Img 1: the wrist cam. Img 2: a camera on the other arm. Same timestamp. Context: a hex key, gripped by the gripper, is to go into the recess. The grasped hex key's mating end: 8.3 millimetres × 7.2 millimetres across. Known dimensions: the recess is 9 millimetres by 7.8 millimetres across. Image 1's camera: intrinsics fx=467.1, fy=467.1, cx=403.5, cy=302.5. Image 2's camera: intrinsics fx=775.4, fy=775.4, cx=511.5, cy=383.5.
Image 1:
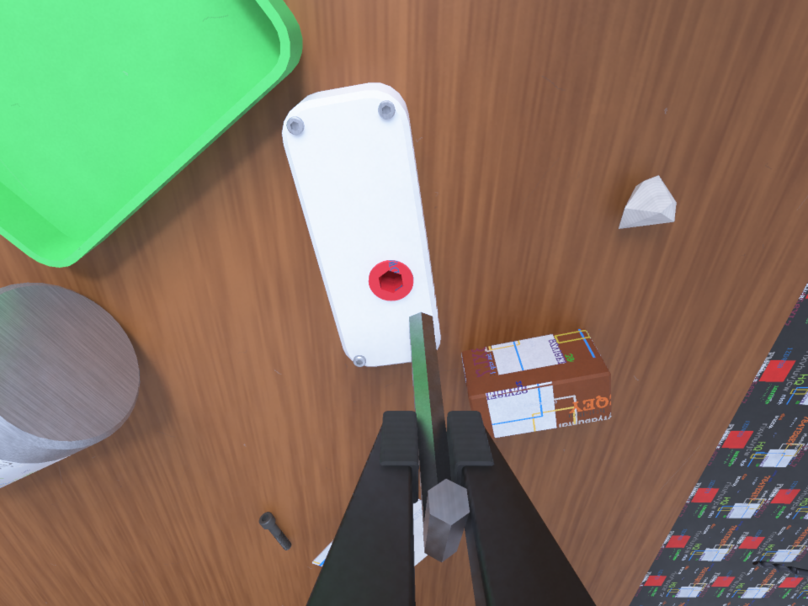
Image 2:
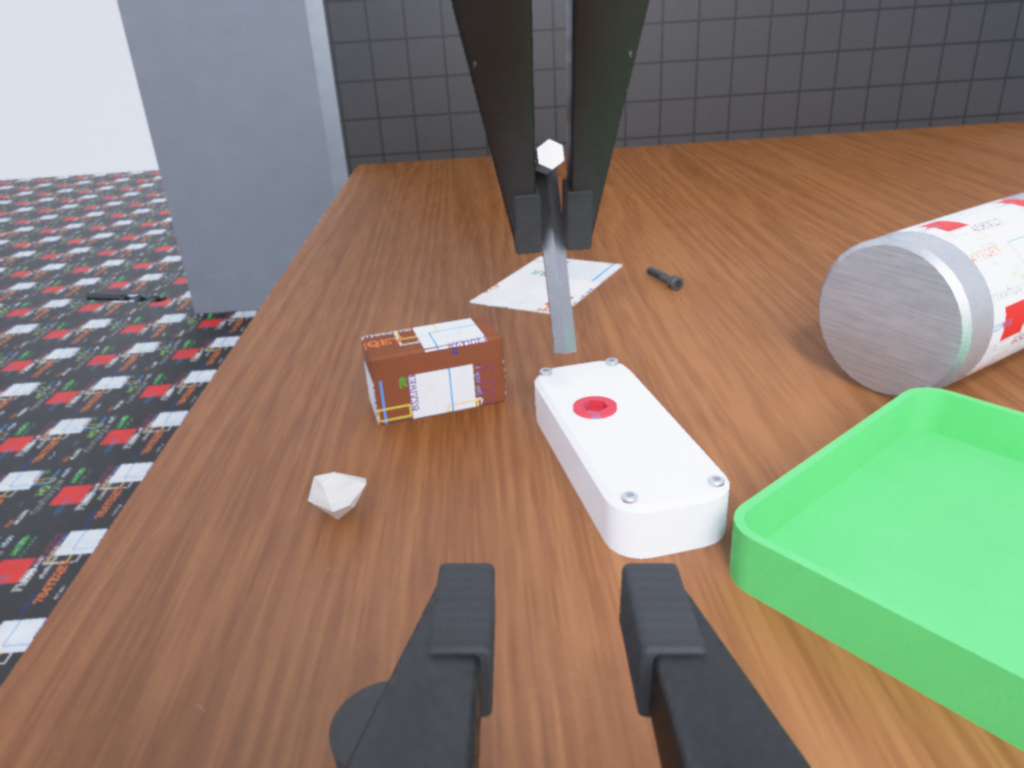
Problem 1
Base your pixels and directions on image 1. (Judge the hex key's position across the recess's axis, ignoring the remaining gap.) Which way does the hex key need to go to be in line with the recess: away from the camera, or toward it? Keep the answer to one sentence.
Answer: It needs to go toward the camera.
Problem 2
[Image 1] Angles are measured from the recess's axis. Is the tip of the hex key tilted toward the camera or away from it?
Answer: toward
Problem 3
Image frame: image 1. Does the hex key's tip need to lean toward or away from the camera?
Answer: It needs to lean away from the camera.
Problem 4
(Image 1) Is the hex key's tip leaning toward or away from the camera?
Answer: It's leaning toward the camera.
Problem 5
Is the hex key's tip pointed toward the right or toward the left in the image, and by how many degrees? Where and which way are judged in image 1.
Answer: Toward the left, 3°
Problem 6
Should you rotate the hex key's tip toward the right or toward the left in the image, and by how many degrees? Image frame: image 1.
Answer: Toward the right, 3°
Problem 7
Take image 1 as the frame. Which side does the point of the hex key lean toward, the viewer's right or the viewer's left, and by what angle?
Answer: The viewer's left, 3°
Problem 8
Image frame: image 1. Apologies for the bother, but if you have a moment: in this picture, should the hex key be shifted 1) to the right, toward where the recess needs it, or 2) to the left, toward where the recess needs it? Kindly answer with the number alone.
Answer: 2
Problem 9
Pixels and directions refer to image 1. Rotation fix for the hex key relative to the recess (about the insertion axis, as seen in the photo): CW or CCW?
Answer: CCW
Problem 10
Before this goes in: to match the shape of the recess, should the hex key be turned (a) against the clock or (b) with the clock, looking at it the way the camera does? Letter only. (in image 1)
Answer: a
